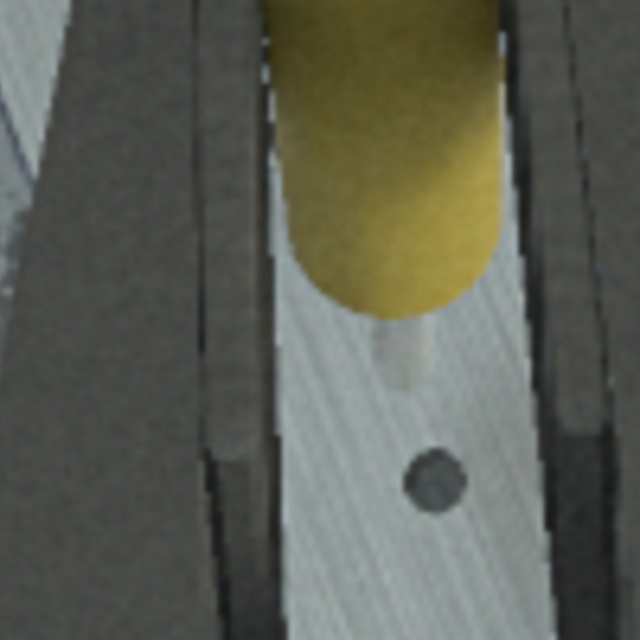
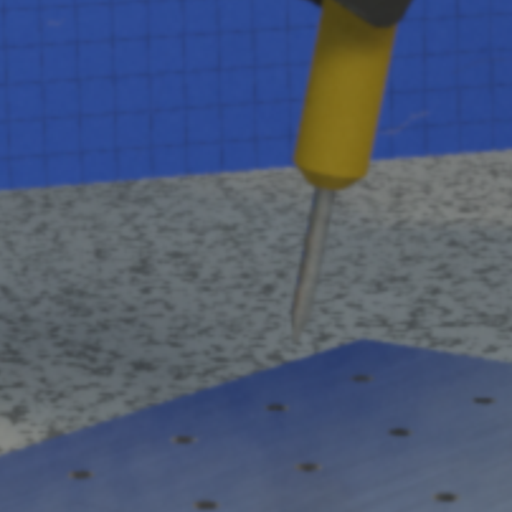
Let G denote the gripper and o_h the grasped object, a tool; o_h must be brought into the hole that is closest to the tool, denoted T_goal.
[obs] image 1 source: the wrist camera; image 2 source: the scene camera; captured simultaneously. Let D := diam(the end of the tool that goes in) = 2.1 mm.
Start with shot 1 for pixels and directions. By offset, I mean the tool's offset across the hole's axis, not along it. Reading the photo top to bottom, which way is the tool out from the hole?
Toward the top

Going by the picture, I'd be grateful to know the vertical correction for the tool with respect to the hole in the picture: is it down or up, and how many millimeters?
Down, 2.4 mm

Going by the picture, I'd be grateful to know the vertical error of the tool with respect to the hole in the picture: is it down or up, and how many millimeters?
Up, 2.4 mm

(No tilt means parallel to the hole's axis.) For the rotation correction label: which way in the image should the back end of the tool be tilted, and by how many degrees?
Left, 7.9°

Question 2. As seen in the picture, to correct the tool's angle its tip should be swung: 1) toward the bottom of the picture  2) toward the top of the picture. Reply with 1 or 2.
2

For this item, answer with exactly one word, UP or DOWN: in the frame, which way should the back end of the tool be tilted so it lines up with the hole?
DOWN
